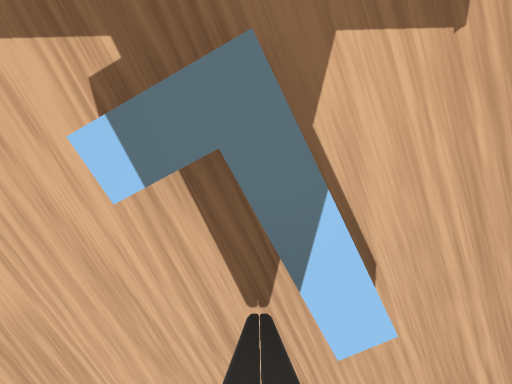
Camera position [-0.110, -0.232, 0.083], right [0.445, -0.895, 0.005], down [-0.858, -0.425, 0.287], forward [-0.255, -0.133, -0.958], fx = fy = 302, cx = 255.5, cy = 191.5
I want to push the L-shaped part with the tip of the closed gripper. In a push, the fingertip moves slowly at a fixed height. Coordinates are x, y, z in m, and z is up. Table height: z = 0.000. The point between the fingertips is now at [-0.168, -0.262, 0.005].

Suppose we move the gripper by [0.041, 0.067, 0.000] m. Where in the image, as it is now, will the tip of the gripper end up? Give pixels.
[90, 94]

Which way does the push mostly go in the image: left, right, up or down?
up

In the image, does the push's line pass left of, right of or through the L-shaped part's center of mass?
Left of it

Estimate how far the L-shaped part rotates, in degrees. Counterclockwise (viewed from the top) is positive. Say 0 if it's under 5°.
-30
